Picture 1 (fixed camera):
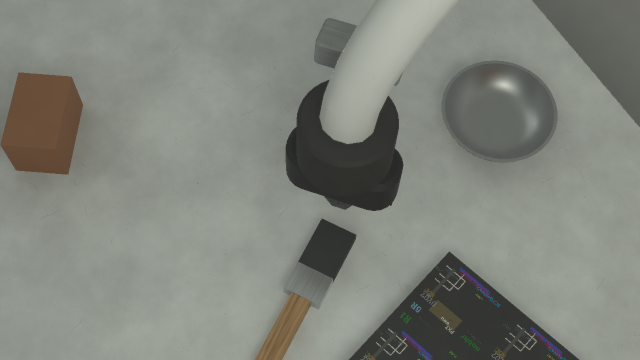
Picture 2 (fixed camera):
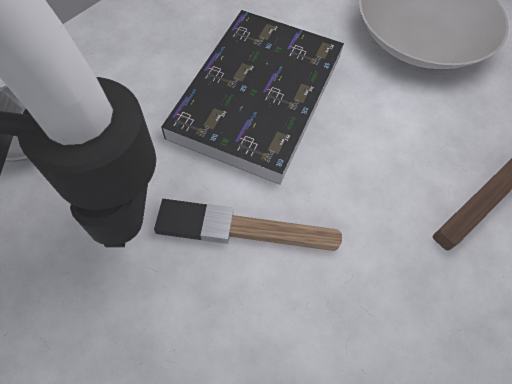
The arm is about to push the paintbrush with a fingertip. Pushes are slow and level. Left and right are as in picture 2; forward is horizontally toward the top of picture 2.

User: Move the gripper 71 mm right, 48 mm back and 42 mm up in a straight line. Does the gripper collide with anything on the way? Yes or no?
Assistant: No
